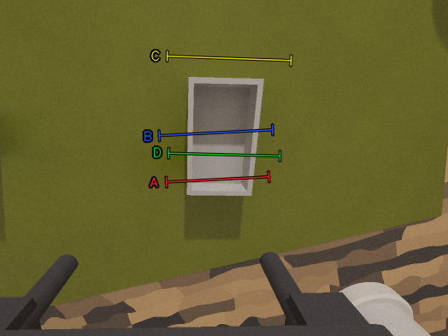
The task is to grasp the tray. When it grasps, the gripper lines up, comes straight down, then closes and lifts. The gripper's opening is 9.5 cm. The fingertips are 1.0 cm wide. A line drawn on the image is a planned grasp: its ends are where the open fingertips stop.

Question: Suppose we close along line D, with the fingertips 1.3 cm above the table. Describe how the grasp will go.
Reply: It's held firmly, and lifts cleanly.
